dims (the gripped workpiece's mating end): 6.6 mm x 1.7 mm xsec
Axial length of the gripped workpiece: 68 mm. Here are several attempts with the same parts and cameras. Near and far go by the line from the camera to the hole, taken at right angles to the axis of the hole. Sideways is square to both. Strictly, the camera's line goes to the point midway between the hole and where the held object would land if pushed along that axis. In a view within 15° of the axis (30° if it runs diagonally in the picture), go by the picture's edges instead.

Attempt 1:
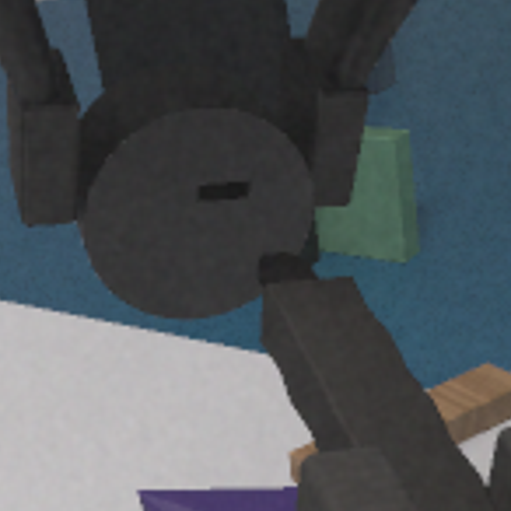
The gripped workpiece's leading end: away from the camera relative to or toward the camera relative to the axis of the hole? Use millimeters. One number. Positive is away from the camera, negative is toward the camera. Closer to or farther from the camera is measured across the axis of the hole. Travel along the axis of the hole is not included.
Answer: +1.3
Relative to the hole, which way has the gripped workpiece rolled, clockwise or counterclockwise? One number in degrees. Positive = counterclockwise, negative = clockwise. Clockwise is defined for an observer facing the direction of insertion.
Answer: 0
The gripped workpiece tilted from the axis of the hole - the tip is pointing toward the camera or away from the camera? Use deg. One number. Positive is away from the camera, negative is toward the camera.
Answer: 0
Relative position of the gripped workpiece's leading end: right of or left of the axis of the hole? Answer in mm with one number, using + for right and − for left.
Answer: +1.4
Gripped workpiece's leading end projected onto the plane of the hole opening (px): (236, 193)

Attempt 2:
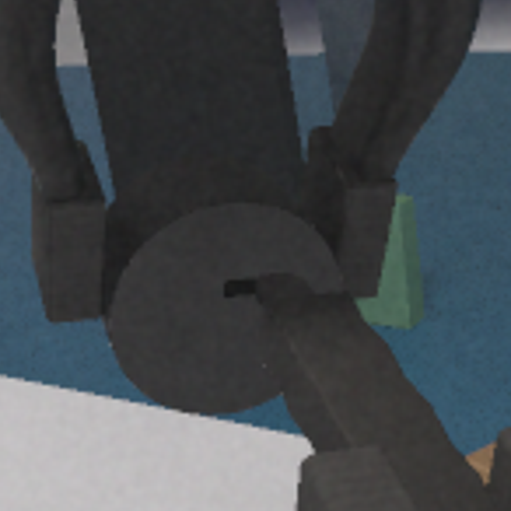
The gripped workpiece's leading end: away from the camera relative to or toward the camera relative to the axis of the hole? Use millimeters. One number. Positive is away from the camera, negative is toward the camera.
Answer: -5.5
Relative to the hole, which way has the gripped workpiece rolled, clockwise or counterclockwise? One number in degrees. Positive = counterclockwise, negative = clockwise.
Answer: 0
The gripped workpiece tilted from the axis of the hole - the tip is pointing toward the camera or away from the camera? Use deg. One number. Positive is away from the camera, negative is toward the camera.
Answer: 0
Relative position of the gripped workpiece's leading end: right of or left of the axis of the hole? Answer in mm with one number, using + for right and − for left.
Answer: +3.1
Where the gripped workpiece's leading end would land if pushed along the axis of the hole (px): (251, 245)

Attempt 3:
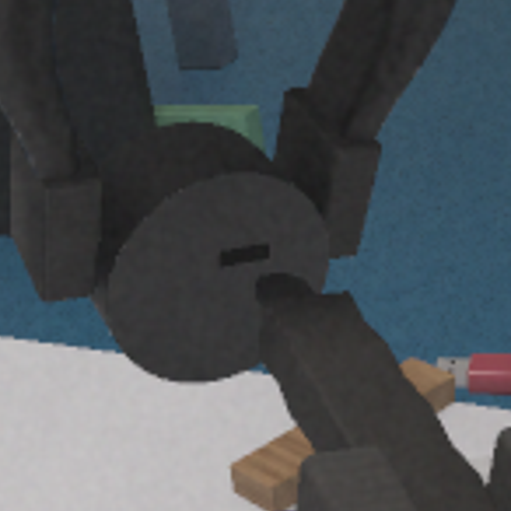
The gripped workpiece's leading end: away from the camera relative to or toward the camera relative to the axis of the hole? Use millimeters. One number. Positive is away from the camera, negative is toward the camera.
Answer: -3.3
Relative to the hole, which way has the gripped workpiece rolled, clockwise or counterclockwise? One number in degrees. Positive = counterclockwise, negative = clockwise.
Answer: 0
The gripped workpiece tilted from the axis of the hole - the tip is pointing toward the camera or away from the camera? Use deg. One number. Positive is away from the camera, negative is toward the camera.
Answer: +8
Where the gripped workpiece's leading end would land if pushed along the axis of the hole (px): (237, 235)

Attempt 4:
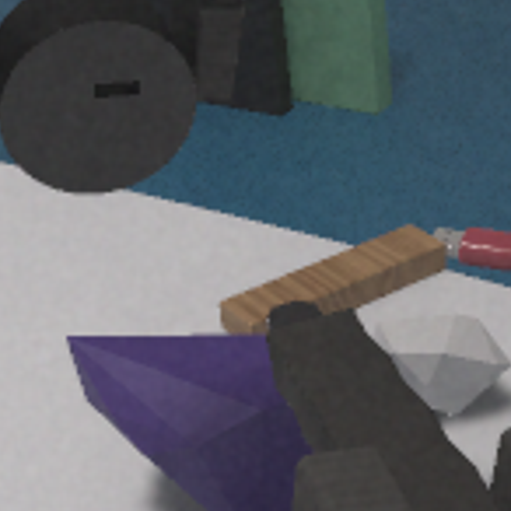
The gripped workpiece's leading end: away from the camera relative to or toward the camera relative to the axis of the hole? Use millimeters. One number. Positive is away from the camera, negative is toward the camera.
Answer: +5.2
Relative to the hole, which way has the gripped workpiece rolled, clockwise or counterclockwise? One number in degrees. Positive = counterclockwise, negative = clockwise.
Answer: +12
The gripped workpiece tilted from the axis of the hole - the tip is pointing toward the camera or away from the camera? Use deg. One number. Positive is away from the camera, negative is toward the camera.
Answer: +15
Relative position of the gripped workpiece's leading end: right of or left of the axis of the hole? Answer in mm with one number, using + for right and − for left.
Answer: +9.7
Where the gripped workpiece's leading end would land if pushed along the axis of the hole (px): (181, 90)
